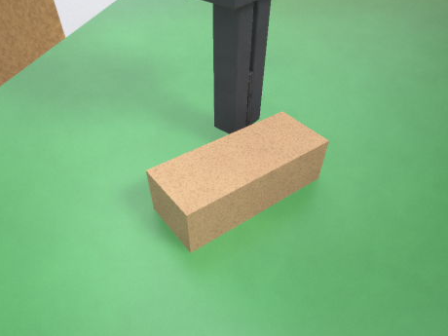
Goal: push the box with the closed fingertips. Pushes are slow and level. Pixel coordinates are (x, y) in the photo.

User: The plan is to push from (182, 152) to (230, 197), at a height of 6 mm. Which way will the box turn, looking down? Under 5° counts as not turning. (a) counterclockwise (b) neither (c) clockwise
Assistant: a
